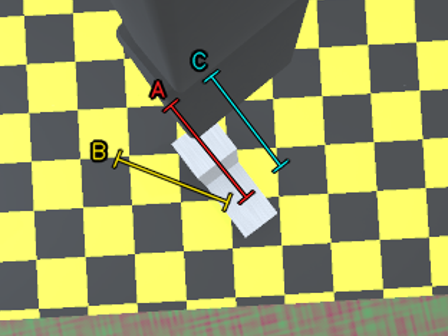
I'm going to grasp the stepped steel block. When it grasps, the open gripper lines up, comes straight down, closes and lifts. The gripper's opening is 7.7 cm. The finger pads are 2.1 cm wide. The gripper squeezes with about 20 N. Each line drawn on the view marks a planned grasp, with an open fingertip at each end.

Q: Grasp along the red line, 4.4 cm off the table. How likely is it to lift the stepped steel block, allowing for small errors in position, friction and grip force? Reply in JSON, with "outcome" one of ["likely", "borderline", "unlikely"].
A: {"outcome": "likely"}
